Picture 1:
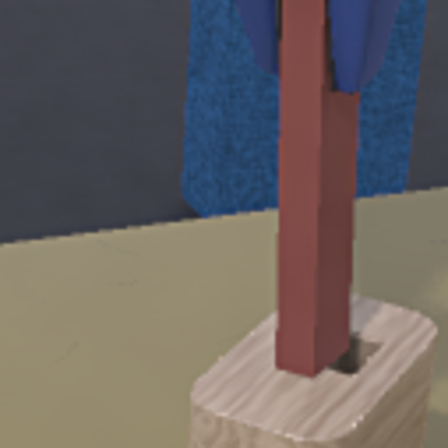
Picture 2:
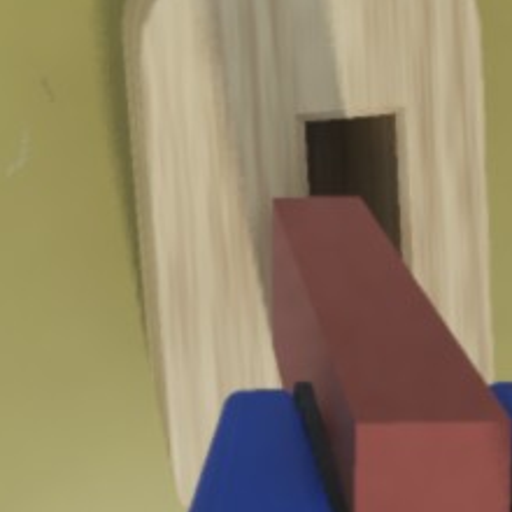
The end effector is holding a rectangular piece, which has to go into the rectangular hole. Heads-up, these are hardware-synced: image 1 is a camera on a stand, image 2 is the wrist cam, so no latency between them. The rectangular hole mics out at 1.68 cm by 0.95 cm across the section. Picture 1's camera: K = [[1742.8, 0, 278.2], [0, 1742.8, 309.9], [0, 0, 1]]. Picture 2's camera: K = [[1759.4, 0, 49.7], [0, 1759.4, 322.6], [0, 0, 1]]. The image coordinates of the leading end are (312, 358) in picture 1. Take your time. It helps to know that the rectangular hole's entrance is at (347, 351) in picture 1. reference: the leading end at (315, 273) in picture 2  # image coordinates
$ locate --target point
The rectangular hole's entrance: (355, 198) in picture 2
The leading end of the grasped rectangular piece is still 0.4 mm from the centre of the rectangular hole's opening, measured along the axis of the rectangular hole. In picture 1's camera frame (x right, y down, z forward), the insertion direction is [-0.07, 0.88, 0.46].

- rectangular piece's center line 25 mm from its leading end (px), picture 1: (315, 250)
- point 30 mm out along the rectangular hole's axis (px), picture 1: (360, 224)
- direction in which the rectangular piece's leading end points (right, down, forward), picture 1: [-0.02, 0.90, 0.44]
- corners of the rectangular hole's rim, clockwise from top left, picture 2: (305, 122), (397, 114), (404, 272), (314, 280)
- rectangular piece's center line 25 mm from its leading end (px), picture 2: (338, 327)
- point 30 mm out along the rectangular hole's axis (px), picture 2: (412, 251)
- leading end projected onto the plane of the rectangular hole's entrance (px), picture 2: (314, 272)
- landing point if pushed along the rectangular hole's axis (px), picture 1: (312, 359)
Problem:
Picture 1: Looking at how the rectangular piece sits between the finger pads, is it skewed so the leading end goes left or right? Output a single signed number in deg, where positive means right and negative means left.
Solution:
4
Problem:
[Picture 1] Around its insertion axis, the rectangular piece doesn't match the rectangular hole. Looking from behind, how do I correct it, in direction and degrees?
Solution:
Counter-clockwise by 3°
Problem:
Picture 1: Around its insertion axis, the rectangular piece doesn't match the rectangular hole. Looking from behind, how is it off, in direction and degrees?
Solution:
Clockwise by 3°
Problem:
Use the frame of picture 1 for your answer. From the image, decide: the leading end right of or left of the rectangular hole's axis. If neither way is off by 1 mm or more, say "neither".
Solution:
left
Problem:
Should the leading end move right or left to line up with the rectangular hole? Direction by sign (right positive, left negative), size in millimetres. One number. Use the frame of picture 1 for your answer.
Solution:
7.2
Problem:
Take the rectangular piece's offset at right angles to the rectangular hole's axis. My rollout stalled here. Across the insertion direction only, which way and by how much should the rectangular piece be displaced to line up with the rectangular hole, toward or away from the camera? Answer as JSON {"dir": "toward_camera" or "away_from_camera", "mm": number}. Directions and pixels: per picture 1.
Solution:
{"dir": "away_from_camera", "mm": 5.3}
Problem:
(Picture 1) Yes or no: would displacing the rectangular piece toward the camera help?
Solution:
No
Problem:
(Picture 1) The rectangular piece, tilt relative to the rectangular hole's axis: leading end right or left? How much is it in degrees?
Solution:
3° right
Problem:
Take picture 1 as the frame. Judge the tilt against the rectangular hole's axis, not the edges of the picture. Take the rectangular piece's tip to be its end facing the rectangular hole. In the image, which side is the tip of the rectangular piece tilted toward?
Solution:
Right
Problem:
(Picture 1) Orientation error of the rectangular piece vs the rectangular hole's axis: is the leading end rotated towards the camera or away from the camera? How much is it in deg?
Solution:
1° towards
